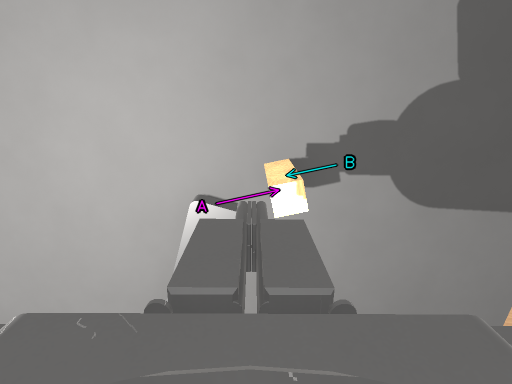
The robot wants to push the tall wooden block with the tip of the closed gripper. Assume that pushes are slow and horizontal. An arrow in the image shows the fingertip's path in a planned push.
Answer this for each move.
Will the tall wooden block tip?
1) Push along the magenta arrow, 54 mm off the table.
Yes
